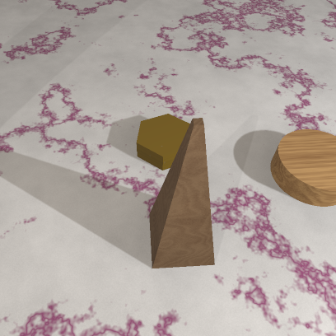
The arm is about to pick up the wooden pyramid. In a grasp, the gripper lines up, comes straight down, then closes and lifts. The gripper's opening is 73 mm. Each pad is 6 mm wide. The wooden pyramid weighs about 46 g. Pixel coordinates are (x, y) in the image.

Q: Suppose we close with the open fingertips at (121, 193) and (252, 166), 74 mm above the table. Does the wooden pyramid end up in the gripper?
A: Yes.
